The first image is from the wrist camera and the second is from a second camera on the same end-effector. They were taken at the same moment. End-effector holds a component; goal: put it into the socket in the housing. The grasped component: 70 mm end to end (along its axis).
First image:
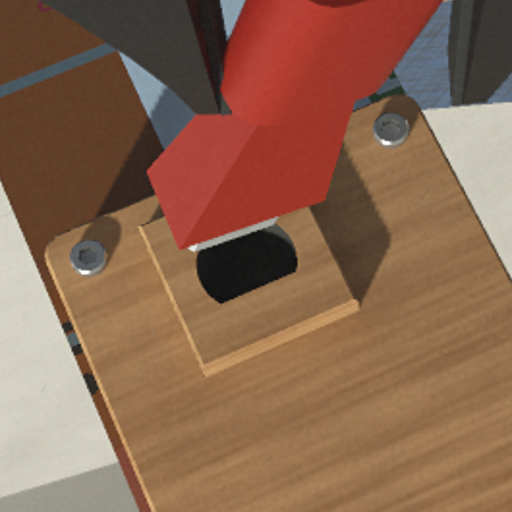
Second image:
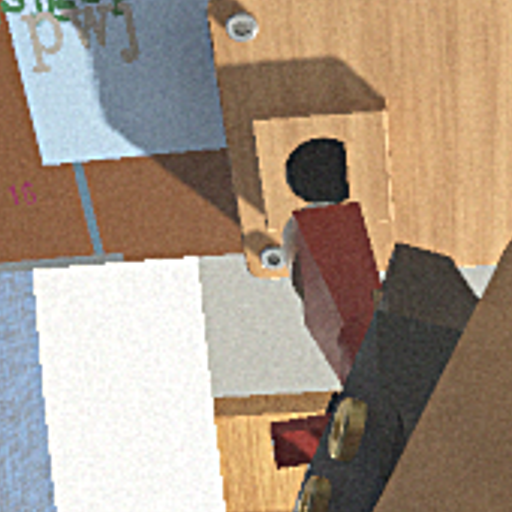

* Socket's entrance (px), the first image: (246,262)
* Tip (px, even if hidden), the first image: (221,212)
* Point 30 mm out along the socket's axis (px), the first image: (226,165)
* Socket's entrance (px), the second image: (324,172)
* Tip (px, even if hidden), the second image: (320,239)
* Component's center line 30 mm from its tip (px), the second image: (355,321)
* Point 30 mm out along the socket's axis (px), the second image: (319,276)
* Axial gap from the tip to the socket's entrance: 17.7 mm
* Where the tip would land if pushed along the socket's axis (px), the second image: (323,181)
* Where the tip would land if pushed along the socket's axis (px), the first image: (234,266)
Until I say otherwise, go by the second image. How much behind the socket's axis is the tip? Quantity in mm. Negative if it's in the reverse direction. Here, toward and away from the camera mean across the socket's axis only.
1.7
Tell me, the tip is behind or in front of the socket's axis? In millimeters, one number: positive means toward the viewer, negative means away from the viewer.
-1.7
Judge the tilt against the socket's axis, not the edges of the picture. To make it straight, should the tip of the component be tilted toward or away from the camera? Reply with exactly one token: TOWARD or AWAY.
TOWARD
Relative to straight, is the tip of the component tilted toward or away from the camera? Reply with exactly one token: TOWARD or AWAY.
AWAY
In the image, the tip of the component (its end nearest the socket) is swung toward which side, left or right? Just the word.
left
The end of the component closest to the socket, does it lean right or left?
It leans left.
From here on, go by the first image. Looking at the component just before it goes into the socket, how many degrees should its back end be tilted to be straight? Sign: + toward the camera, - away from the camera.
-9°
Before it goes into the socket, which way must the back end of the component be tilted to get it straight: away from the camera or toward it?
The back end must be tilted 9° away from the camera.
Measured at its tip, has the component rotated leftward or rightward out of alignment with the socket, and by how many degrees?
Leftward, 14°
